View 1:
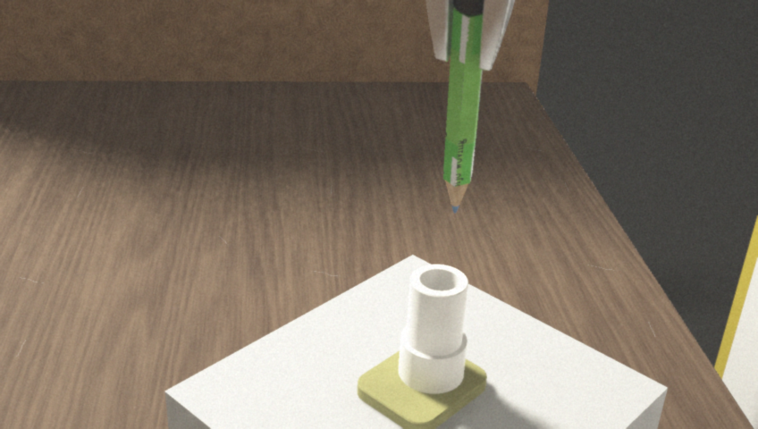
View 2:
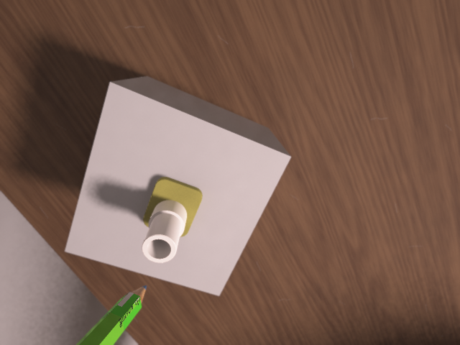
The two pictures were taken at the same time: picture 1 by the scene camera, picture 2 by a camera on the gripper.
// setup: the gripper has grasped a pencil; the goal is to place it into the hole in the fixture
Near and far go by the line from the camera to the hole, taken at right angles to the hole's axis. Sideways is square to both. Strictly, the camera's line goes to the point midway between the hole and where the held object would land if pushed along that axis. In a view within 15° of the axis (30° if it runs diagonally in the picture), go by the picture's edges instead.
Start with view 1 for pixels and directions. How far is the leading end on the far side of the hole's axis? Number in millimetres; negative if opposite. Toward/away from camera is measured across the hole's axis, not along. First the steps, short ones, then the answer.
View 1: leading end at (454, 211), hole at (439, 279)
View 2: leading end at (145, 286), hole at (159, 249)
Let g be the gap along the axis, d the offset away from view 1's camera, and s the offset to the right in view 1
s ≈ 3.2 mm
In view 1 it looks 23.9 mm out along the axis: 0.84 g + 0.55 d = 23.9
In view 2 it looks -0.7 mm across the axis (right is positive): 0.55 d - 0.83 s = -0.7
Solving: g = 26.1 mm, d = 3.6 mm
Final answer: 3.6
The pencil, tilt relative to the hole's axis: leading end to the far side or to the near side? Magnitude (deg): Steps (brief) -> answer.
If it were straight, the pencil would be seen about 61° from end-on
It's seen about 39° from end-on
Its tail end leans 61 - 39 = 22° to the near side, so its leading end points to the far side
Final answer: Far side, 22°
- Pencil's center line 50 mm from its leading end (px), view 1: (463, 108)
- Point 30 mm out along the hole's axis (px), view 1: (446, 206)
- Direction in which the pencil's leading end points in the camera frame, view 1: [0.01, 0.63, 0.78]
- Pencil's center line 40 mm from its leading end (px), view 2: (110, 327)
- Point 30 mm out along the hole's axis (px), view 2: (147, 285)
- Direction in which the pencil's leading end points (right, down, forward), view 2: [0.02, 0.00, 1.00]
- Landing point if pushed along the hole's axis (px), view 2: (155, 255)
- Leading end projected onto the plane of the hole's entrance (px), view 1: (448, 275)
